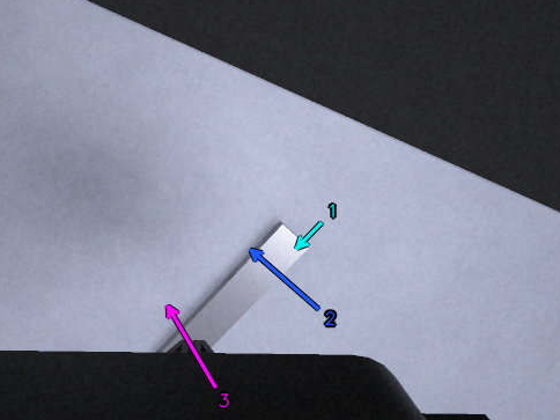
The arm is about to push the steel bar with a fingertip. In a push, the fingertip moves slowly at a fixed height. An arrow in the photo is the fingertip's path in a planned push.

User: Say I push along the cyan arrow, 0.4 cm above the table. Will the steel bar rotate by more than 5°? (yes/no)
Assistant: no
